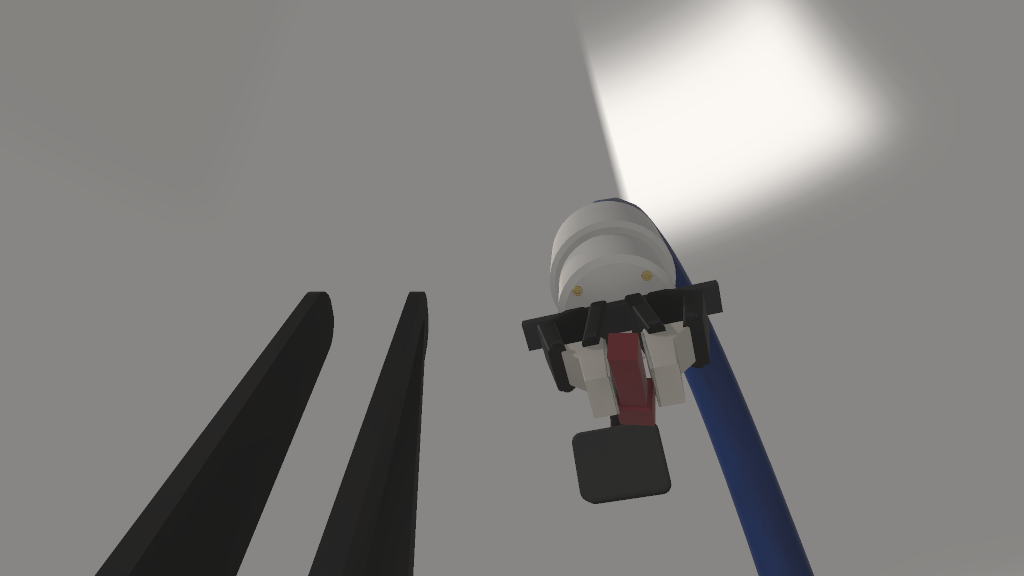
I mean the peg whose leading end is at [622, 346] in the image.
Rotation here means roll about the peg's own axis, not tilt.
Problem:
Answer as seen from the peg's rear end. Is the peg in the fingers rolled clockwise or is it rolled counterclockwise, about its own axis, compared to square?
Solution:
counterclockwise
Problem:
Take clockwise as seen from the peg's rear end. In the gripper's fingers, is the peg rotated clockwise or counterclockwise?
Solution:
counterclockwise
